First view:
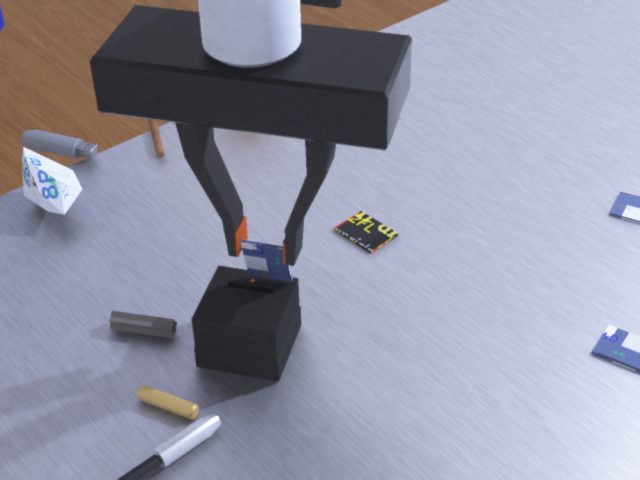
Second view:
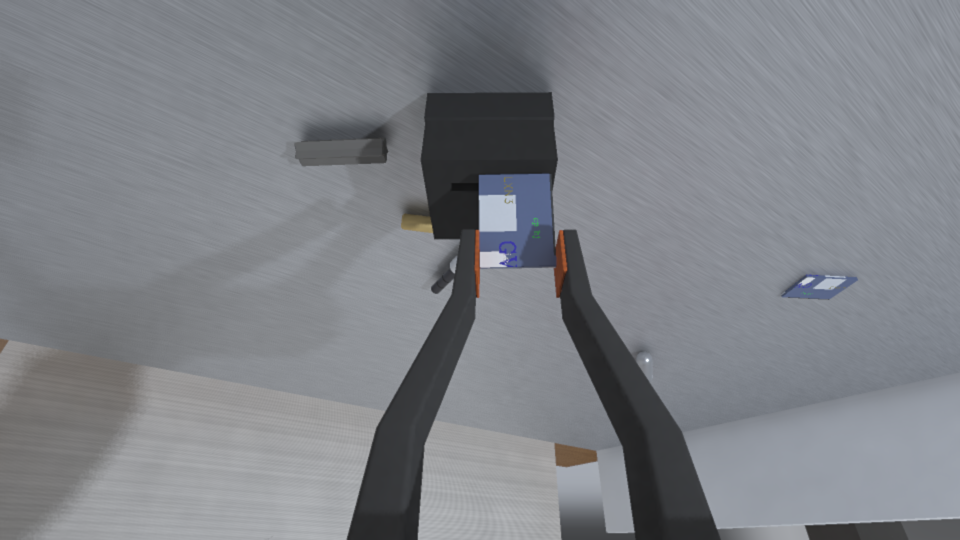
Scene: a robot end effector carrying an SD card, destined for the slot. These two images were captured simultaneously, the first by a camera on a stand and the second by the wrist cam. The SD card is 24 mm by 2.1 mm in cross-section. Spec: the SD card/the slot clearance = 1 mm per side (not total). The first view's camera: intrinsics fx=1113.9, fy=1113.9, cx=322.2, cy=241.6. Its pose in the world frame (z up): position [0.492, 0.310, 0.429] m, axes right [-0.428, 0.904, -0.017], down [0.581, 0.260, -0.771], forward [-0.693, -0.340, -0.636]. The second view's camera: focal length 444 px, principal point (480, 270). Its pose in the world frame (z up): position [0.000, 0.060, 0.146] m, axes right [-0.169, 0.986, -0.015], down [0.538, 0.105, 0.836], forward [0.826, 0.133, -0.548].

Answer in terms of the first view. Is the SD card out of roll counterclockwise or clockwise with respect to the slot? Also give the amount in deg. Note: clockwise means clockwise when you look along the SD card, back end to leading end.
0.0°
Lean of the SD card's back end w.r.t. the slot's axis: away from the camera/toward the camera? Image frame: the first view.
toward
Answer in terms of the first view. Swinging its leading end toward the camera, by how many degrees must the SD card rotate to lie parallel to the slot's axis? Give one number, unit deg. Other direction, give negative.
17.1
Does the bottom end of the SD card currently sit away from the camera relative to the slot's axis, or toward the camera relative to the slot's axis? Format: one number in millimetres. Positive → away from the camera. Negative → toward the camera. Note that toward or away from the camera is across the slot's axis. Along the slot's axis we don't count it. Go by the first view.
4.5
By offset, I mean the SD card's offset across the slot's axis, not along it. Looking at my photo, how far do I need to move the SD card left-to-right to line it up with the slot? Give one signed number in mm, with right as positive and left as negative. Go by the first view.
-11.3 mm
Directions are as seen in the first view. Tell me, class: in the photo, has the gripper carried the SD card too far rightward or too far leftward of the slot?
It has carried it too far rightward.
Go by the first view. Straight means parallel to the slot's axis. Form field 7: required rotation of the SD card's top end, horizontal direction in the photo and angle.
Right, 4.9°
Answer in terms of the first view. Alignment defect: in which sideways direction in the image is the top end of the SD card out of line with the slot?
Left
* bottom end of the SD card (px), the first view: (270, 277)
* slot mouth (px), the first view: (250, 287)
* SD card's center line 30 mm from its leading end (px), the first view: (263, 246)
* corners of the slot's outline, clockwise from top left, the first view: (227, 280), (274, 288), (272, 293), (225, 285)
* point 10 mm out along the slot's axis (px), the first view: (248, 272)
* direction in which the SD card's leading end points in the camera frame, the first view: [0.08, 0.54, 0.84]
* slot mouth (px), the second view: (487, 187)
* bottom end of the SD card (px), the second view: (514, 175)
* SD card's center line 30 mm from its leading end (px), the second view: (517, 261)
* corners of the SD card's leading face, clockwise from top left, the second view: (478, 174), (551, 173), (550, 176), (479, 177)
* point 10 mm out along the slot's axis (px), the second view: (487, 209)
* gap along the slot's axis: 2.1 mm
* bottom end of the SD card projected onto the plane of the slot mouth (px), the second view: (514, 170)
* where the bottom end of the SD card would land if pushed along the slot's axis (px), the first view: (270, 280)
